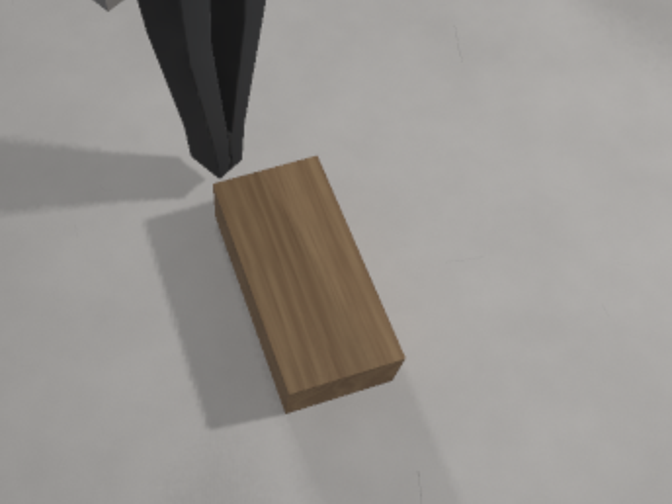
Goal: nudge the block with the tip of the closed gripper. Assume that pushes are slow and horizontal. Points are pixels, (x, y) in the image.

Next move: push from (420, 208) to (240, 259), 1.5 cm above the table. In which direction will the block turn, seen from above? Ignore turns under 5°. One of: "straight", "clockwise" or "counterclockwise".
counterclockwise
